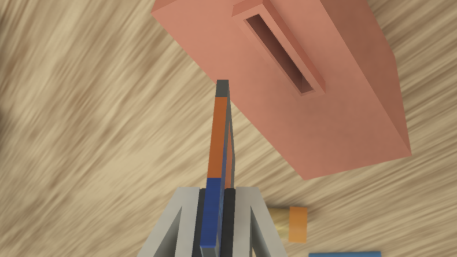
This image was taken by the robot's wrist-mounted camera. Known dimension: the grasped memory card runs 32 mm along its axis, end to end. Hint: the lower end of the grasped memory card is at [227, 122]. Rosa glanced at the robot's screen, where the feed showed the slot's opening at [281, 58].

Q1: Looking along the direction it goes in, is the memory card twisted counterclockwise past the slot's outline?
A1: No.
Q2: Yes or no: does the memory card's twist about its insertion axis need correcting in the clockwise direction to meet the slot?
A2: No
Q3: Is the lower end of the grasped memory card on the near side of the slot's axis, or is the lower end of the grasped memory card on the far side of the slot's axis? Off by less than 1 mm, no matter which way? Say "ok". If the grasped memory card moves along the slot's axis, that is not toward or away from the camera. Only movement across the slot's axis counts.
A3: far side
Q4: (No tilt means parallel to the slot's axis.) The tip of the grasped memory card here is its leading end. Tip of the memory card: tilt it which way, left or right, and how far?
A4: 4° to the right
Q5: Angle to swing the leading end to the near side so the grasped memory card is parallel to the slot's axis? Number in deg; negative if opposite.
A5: 3
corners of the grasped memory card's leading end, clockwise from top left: [217, 78], [228, 78], [235, 159], [225, 159]
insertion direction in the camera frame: [0.09, -0.73, 0.67]
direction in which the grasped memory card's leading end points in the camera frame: [0.01, -0.70, 0.71]
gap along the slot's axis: 17.1 mm
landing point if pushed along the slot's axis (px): [237, 63]
